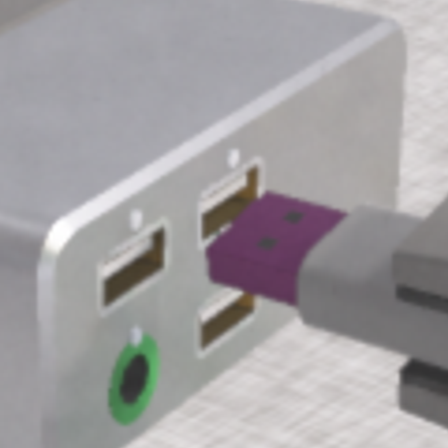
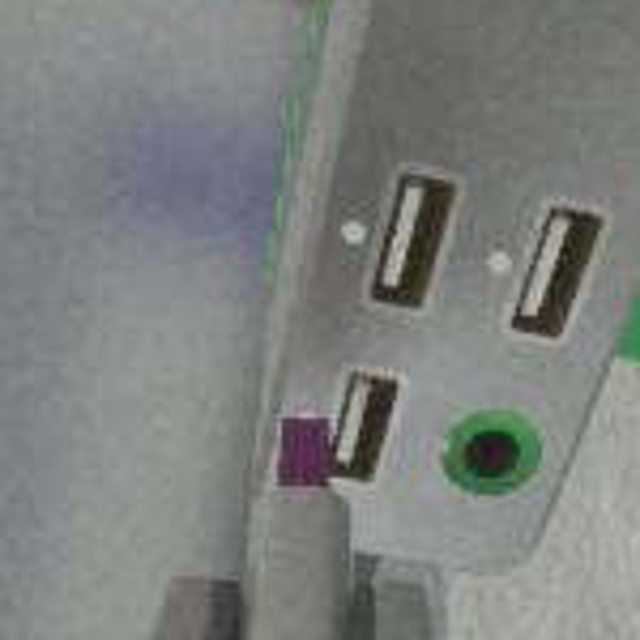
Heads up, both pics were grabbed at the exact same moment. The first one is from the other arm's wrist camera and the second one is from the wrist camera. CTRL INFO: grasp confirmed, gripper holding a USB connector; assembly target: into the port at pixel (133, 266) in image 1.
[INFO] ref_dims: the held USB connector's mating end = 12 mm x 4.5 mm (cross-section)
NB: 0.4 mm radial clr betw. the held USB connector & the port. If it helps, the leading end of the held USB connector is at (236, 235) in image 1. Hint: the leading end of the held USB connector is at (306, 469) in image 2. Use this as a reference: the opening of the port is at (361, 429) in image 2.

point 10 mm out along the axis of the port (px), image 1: (212, 287)
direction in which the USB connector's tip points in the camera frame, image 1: [-0.81, -0.34, 0.48]
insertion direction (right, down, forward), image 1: [-0.84, -0.31, 0.45]
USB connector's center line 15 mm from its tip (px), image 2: (300, 575)
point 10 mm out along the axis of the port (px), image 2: (361, 485)
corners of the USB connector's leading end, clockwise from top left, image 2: (281, 415), (331, 416), (329, 520), (283, 519)
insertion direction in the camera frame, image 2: [0.01, -0.67, 0.75]
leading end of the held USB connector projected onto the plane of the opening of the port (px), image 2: (310, 403)
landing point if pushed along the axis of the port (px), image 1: (142, 211)
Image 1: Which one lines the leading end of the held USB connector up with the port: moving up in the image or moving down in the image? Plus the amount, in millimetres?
6.0 mm down
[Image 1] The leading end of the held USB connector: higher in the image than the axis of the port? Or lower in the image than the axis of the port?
higher
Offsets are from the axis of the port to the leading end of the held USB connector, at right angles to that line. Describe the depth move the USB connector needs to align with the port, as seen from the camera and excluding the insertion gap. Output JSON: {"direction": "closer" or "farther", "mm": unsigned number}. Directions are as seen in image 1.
{"direction": "farther", "mm": 1.1}
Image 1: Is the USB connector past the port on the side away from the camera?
No
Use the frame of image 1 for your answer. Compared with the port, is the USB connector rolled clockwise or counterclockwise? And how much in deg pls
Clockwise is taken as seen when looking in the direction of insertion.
11 degrees counterclockwise
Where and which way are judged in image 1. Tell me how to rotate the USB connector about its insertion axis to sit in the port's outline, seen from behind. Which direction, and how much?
Clockwise, 11 degrees
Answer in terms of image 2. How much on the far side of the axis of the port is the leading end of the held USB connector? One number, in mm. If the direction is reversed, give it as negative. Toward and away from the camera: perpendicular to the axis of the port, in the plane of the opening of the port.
-2.9
